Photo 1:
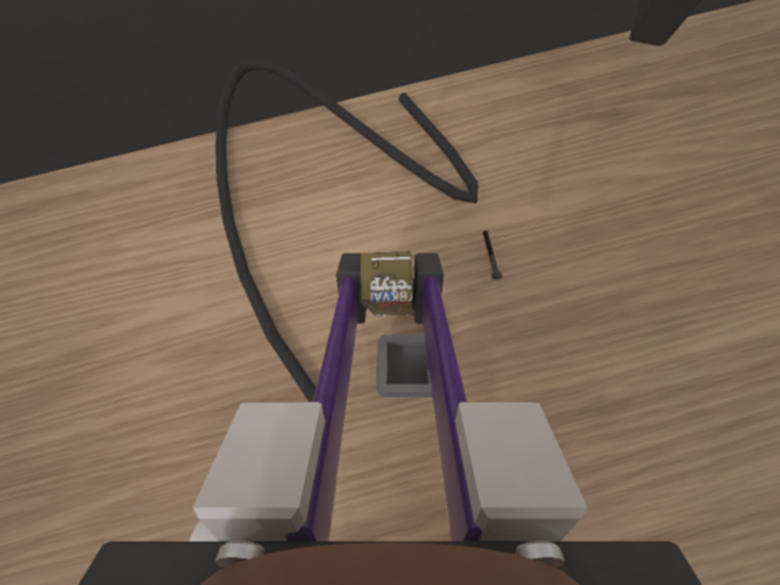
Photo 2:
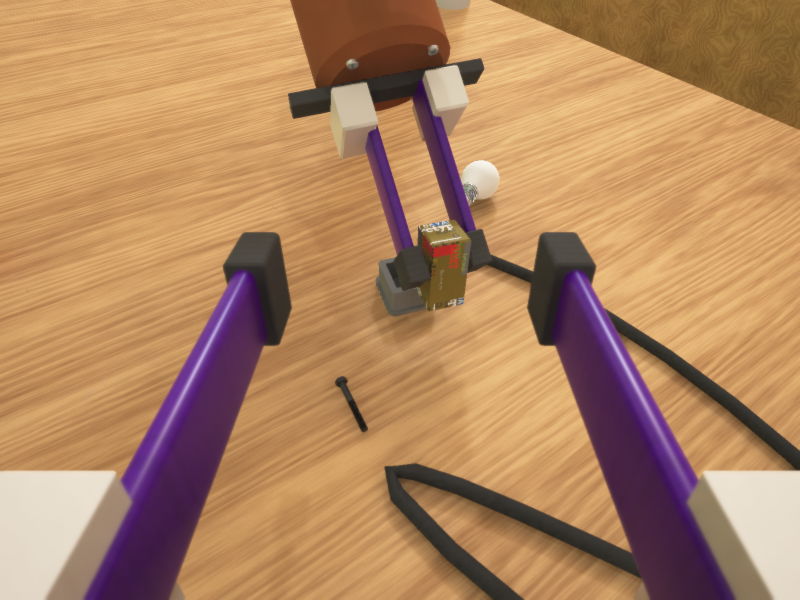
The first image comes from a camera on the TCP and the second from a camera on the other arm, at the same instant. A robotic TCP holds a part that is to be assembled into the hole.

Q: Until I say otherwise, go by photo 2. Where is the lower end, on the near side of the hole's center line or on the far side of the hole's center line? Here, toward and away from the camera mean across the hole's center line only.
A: near side
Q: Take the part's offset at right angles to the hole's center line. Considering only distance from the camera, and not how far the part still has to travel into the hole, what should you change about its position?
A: Move it farther from the camera
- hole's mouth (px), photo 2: (408, 271)
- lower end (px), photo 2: (439, 297)
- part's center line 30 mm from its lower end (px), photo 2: (443, 242)
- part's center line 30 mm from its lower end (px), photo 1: (387, 279)
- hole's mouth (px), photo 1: (407, 362)
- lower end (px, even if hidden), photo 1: (394, 297)
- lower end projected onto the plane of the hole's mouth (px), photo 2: (438, 308)
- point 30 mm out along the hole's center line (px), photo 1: (407, 353)
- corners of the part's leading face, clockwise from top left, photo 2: (417, 290), (448, 284), (461, 304), (429, 311)
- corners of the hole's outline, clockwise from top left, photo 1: (386, 341), (427, 341), (428, 384), (386, 384)
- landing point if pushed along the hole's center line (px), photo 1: (394, 301)
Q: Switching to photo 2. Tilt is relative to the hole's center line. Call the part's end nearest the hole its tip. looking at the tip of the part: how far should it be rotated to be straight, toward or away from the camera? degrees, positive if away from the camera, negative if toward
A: +7°
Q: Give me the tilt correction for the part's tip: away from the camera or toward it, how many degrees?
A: Away from the camera, 7°
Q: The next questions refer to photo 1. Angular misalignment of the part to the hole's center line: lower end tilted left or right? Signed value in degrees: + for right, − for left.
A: 2
